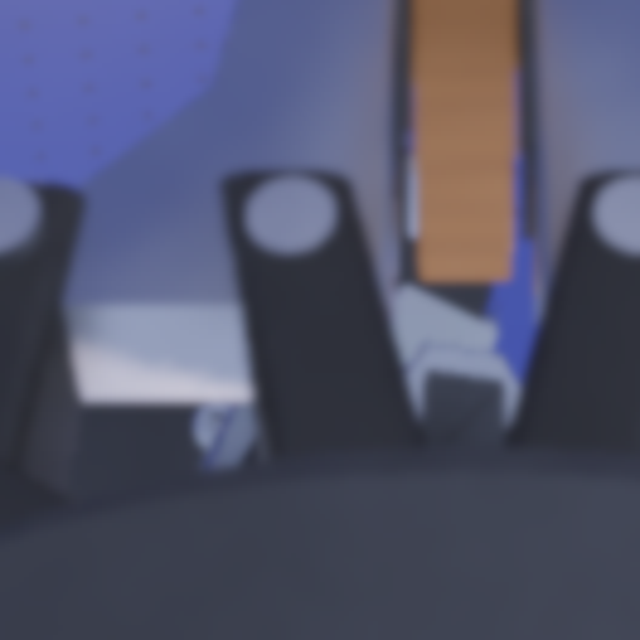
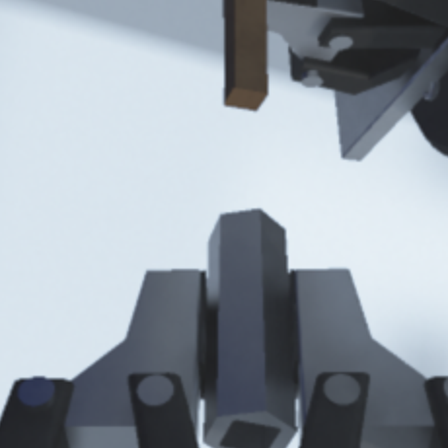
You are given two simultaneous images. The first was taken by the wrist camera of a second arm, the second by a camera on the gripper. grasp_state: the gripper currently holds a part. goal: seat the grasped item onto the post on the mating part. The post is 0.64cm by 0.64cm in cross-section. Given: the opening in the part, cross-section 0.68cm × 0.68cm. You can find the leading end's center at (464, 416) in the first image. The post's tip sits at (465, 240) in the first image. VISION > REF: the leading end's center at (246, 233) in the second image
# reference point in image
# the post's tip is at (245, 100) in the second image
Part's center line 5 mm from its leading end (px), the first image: (442, 438)
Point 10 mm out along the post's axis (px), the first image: (465, 314)
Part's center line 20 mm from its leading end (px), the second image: (248, 332)
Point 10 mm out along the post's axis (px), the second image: (246, 151)
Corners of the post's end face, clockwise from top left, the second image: (234, 87), (269, 93), (257, 112), (222, 106)
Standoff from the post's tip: 25.1 mm
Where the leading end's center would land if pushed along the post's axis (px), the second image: (245, 99)
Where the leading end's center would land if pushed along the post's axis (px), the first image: (464, 240)
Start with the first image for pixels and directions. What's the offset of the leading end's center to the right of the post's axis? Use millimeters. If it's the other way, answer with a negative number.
-0.1
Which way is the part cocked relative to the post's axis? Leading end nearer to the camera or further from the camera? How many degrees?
7 degrees nearer
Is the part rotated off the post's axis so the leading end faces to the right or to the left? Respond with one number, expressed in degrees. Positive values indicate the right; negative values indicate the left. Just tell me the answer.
+19
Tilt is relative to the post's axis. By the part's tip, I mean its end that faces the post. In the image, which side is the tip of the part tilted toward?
Right
